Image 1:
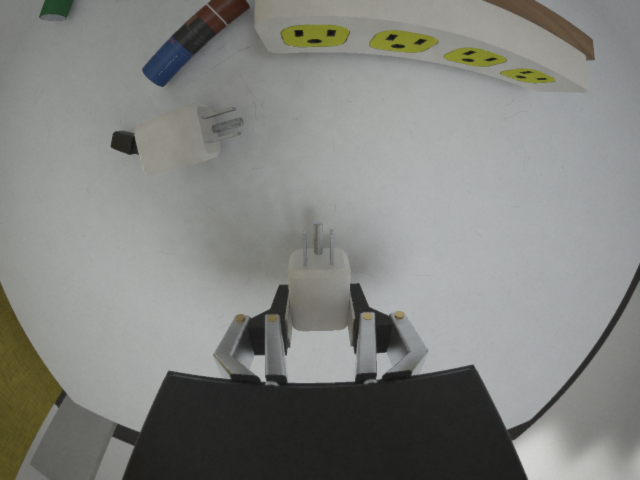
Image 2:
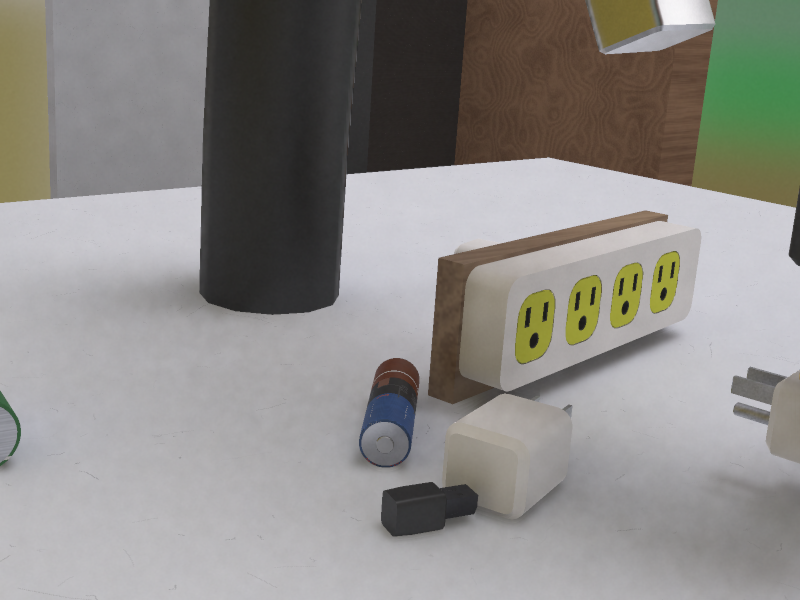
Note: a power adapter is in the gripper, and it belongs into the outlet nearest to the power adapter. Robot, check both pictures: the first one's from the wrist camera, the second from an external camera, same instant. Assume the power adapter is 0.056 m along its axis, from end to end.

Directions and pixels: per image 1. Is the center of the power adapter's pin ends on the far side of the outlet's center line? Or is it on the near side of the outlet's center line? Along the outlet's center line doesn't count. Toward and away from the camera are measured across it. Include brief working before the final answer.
Image 1: tip at [318, 227], outlet at [314, 37]
Image 2: tip at [737, 392], outlet at [535, 326]
Let g be the gap along the axis, d the offset away from image 1's camera, and s the offset to the right in image 1
s ≈ 0.0 mm
In image 1 it looks 81.8 mm out along the axis: 0.94 g + 0.34 d = 81.8
In image 2 it looks 2.3 mm across the axis (down is positive): 0.93 d - 0.36 s = 2.3
Solving: g = 86.1 mm, d = 2.5 mm
Final answer: Far side
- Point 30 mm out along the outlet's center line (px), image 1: [315, 103]
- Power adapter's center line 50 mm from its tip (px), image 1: [319, 310]
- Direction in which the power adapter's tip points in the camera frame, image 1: [-0.01, -0.91, -0.41]
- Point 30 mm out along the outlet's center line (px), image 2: [600, 345]
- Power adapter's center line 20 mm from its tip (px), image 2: [793, 409]
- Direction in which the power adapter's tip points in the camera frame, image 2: [-0.76, -0.23, 0.61]
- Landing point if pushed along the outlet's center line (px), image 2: [534, 332]
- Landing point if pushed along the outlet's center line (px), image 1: [314, 38]
